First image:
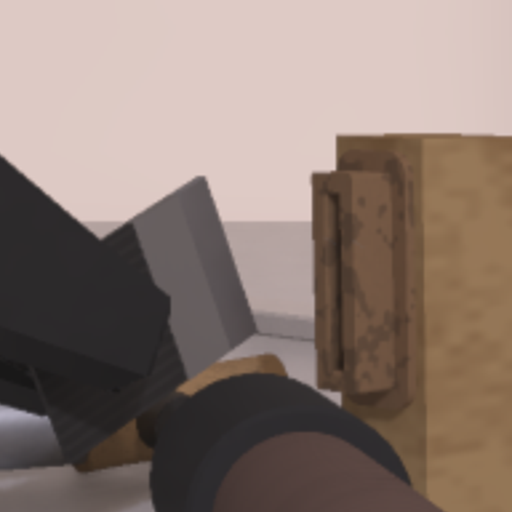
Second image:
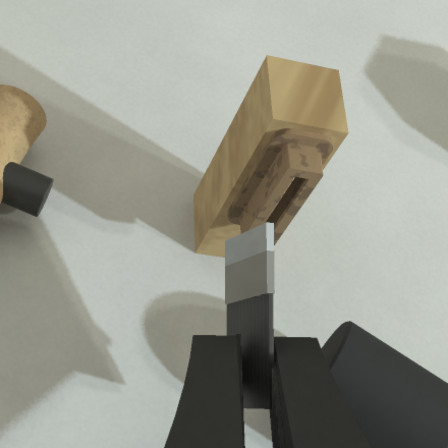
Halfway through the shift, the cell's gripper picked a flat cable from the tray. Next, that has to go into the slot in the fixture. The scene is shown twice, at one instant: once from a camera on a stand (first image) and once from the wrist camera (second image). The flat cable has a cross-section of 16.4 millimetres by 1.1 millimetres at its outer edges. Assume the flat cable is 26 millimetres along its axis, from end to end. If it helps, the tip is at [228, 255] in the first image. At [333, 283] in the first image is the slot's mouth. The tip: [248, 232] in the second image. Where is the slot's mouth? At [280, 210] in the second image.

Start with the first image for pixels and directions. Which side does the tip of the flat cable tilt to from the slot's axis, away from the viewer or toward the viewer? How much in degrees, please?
away, 3°

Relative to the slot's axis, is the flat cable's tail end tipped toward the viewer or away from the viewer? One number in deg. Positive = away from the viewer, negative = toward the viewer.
-3

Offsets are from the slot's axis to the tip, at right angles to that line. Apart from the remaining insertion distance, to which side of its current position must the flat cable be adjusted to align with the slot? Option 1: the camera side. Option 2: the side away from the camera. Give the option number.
1

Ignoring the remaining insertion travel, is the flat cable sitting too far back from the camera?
Yes.

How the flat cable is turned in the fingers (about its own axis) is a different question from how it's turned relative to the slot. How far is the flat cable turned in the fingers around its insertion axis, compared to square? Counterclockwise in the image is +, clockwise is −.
-20°

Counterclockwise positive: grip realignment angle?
+20°

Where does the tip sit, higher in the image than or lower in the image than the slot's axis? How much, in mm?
higher, 3 mm

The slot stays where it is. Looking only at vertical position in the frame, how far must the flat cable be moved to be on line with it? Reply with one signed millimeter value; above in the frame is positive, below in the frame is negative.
-3 mm

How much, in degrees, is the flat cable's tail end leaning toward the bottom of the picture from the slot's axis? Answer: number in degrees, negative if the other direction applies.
23
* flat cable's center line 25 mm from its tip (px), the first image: [43, 379]
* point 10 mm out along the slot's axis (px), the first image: [252, 290]
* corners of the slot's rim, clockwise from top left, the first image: [325, 194], [337, 194], [341, 372], [329, 370]
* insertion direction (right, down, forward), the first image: [0.65, -0.16, 0.75]
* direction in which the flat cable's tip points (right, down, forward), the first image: [0.53, -0.53, 0.66]
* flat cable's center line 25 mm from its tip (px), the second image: [249, 403]
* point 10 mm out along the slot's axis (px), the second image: [285, 264]
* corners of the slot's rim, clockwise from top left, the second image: [295, 178], [306, 179], [266, 239], [256, 237]
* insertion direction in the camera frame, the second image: [-0.03, -0.83, 0.56]
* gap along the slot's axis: 7 mm
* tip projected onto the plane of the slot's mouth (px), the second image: [245, 193]
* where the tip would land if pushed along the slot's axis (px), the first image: [286, 251]
